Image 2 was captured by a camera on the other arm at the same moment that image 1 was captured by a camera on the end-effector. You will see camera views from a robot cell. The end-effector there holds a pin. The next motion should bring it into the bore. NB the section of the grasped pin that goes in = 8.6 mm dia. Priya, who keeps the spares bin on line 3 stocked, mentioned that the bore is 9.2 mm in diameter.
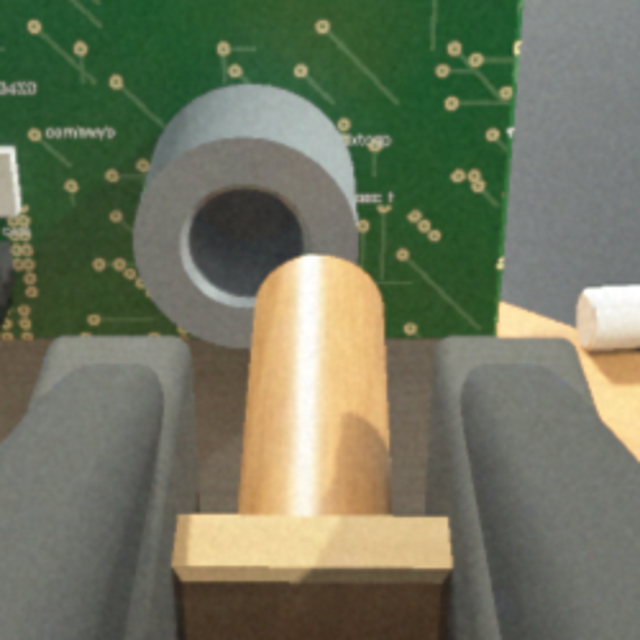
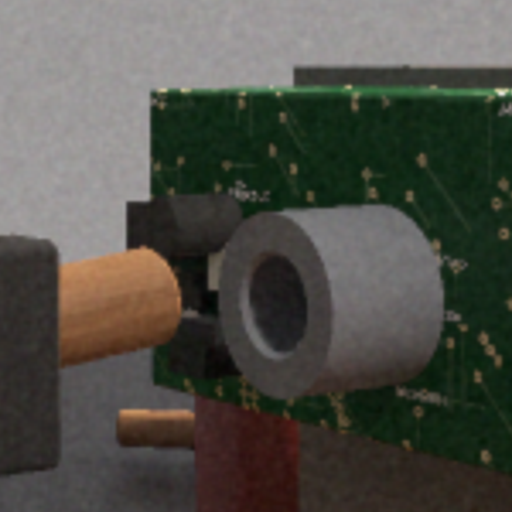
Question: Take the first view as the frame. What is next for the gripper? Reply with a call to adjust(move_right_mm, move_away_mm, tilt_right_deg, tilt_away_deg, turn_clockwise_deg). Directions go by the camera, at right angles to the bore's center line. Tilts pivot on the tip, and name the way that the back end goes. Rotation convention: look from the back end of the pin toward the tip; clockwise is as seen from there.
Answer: adjust(-5.5, 3.2, 0, -7, 0)
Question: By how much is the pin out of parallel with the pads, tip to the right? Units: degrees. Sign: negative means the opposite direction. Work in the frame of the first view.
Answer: 0.8
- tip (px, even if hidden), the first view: (319, 306)
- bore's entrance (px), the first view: (246, 247)
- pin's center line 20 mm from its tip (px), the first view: (315, 492)
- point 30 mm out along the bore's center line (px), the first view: (226, 438)
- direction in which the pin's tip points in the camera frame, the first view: [0.01, -0.64, 0.77]
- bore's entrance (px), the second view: (273, 305)
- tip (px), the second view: (157, 294)
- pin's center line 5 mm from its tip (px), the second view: (109, 305)
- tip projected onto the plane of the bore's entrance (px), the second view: (310, 280)
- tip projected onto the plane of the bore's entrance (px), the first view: (318, 213)
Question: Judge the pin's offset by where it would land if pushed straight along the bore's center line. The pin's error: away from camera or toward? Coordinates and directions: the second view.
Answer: Toward the camera.
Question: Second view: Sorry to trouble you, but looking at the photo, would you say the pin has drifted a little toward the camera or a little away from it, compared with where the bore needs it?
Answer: toward
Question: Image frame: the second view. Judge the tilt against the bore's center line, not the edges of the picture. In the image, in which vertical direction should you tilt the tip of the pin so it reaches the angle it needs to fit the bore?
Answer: Down
